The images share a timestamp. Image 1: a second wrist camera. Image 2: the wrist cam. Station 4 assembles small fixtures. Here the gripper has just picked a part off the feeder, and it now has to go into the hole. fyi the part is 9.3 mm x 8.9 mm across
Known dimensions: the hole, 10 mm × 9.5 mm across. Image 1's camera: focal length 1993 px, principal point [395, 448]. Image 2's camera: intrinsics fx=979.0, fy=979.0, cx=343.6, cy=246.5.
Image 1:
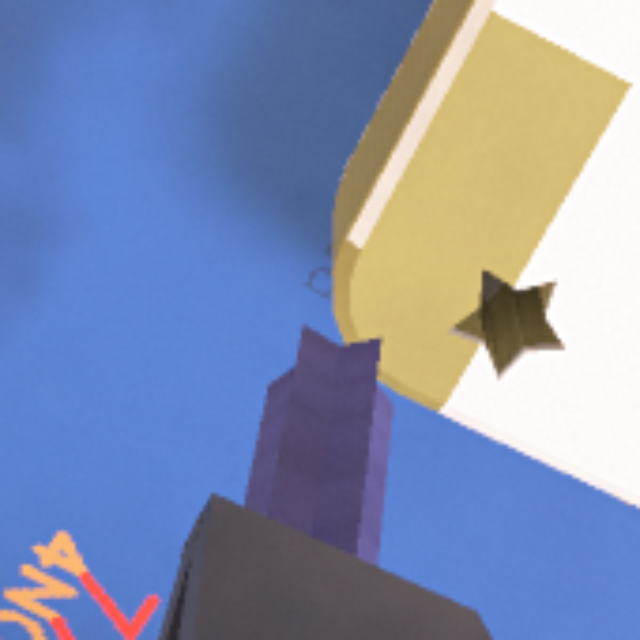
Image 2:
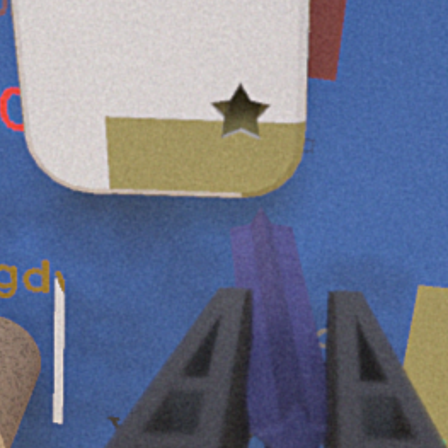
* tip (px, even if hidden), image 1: [334, 374]
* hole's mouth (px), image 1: [510, 322]
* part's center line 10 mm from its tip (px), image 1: [323, 445]
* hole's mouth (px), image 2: [240, 113]
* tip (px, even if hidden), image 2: [260, 235]
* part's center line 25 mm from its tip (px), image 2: [274, 318]
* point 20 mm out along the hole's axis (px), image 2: [229, 157]
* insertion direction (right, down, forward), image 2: [-0.02, -0.43, 0.90]
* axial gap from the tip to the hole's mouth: 16 mm
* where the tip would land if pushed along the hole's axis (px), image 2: [266, 194]
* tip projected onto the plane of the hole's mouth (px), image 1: [336, 293]
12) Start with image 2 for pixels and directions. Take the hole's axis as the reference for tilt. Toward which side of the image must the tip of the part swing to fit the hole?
Right
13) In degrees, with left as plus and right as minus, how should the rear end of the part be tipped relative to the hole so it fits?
+7°
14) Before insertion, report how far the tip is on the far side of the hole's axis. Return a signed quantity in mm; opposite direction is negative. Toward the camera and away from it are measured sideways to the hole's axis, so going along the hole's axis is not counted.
+13
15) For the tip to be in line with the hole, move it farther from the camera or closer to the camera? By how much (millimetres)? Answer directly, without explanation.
13 mm closer
